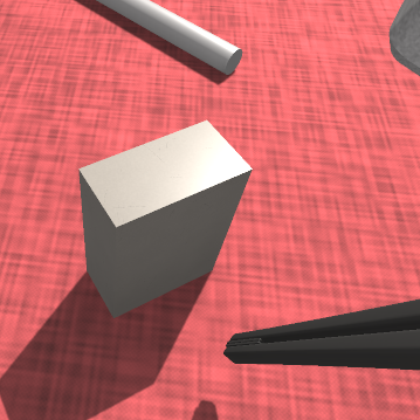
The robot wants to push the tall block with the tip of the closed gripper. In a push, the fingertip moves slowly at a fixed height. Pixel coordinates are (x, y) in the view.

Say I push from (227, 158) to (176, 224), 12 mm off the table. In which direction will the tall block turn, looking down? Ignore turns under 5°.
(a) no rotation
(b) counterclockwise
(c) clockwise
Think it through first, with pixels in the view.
In the view, it goes mostly down.
The center of mass is at (156, 227). Projected to the push's height, it's at (151, 256).
The push's line passes through the center of mass.
Pushing down, through the center of mass, slides it with almost no turn.
Answer: a
